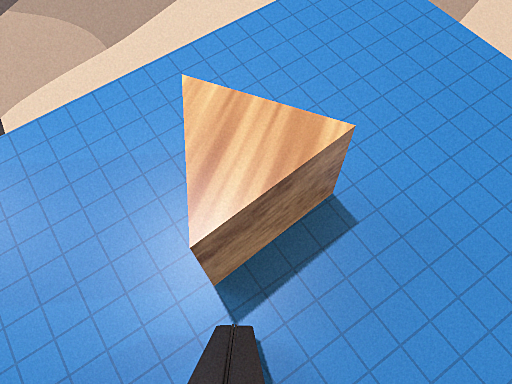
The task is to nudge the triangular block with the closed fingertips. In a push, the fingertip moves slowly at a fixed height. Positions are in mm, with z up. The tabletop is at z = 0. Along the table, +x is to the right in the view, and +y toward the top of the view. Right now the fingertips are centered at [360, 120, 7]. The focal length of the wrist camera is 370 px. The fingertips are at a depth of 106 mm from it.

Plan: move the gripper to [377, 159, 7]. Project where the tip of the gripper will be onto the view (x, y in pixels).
[290, 205]

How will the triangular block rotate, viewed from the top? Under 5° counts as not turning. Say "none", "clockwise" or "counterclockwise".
counterclockwise
